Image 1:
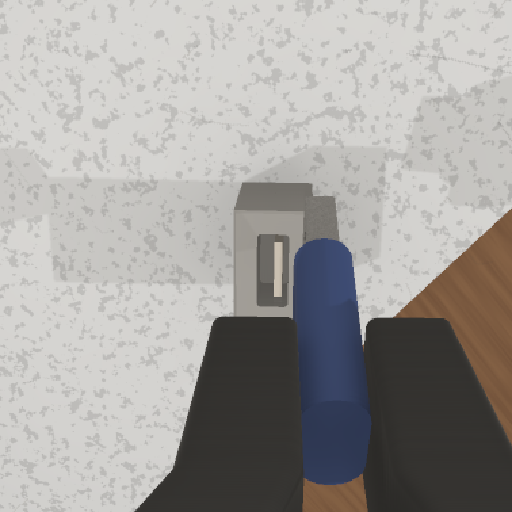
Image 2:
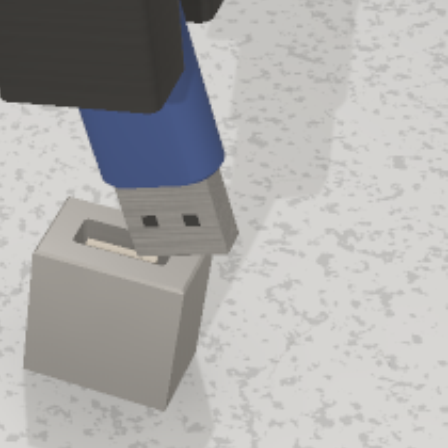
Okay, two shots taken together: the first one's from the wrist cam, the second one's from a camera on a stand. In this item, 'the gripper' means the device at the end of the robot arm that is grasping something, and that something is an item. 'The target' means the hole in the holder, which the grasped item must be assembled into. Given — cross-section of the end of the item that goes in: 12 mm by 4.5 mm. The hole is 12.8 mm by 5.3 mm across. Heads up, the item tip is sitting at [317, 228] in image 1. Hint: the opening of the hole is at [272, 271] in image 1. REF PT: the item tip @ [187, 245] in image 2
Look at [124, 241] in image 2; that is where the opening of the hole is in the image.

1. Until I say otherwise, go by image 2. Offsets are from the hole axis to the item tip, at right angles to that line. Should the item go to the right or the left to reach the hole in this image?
The left

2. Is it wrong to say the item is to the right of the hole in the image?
No

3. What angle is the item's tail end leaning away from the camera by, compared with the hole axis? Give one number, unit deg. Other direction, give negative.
+3

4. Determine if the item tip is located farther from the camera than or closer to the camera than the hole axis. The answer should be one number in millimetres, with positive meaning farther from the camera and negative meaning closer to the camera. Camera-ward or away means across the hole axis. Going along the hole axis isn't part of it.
-9.2

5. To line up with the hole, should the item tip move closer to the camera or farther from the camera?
Farther

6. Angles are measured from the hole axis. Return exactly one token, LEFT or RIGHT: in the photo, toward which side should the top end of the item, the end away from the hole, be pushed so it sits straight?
RIGHT

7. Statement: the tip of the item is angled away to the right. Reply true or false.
true

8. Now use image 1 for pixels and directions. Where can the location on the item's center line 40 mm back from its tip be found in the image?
[332, 439]

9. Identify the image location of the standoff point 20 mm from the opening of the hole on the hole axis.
[267, 316]

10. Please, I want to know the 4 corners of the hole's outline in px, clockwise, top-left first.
[257, 234], [289, 234], [287, 307], [256, 306]

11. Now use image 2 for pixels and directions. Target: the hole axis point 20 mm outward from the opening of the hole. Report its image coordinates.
[140, 120]

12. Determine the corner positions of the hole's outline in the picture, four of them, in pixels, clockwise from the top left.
[85, 218], [178, 242], [164, 266], [71, 241]

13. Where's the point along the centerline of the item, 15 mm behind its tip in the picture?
[157, 149]

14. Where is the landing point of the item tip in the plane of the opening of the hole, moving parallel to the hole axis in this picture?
[180, 294]

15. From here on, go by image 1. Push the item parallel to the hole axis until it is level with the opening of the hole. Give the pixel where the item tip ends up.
[316, 214]
